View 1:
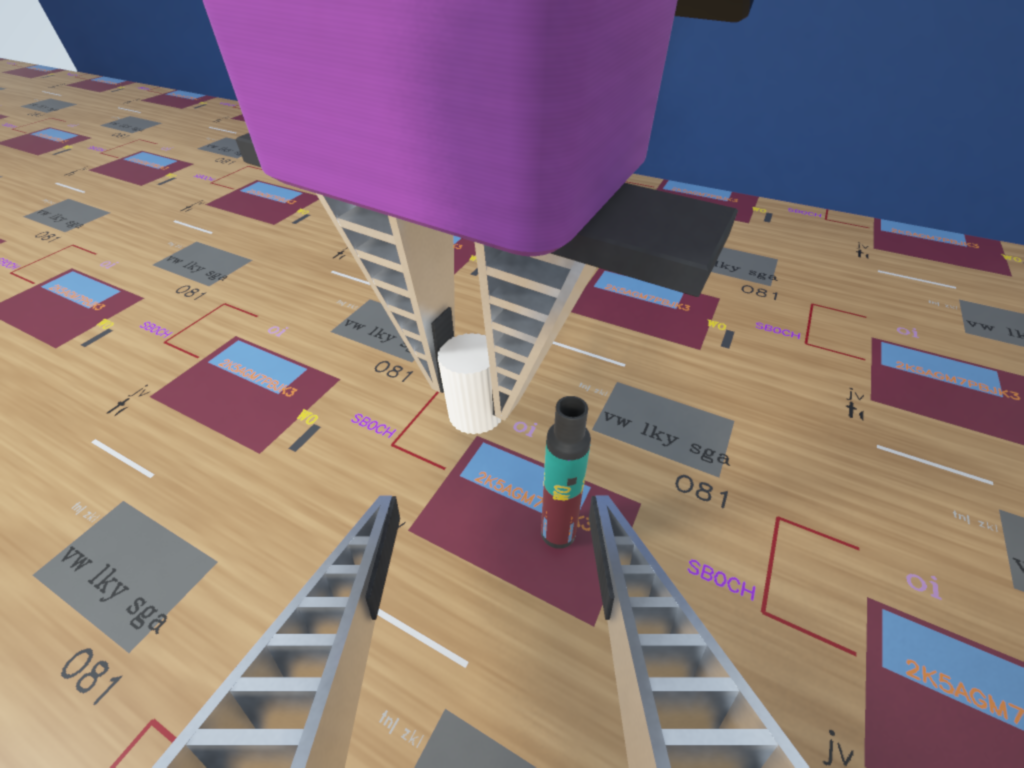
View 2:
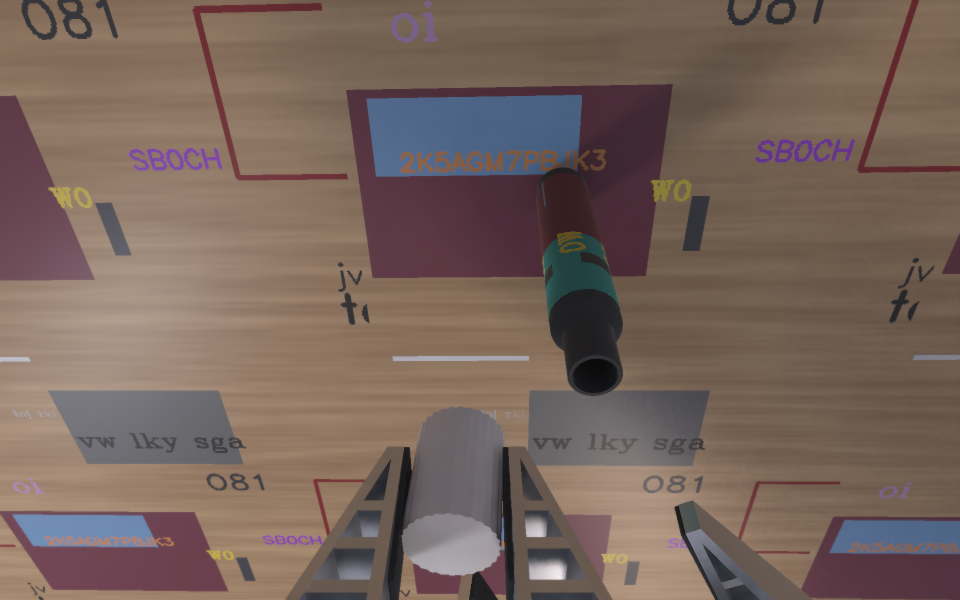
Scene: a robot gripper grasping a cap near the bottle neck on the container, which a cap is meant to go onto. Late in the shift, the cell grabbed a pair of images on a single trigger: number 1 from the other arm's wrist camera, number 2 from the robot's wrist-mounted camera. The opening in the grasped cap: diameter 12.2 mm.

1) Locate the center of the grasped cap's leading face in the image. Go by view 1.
[476, 412]
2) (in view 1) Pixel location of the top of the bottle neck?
[572, 407]
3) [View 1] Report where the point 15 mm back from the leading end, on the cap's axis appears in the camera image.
[472, 378]
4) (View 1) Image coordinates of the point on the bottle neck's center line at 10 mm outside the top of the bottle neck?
[574, 385]
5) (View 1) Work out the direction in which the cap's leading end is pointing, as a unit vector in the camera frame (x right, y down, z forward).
[0.04, 0.71, 0.70]
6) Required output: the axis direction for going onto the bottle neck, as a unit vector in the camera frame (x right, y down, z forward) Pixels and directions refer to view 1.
[0.01, 0.70, 0.71]
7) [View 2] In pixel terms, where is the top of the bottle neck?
[595, 376]
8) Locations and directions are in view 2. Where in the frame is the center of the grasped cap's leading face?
[461, 437]
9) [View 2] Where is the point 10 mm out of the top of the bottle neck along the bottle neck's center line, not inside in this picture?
[602, 413]
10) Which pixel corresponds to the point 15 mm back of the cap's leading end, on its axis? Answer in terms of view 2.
[455, 497]
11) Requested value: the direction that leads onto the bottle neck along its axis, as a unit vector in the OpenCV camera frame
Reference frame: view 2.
[0.03, -0.56, 0.83]
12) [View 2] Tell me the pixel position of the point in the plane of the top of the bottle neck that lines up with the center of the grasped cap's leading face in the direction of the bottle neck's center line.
[461, 436]
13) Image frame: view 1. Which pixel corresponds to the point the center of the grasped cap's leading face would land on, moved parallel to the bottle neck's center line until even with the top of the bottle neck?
[476, 413]
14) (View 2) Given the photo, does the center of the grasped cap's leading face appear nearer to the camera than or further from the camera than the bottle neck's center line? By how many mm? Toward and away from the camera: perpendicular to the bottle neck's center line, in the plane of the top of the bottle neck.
15.0 mm further
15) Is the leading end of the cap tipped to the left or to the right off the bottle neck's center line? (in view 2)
right
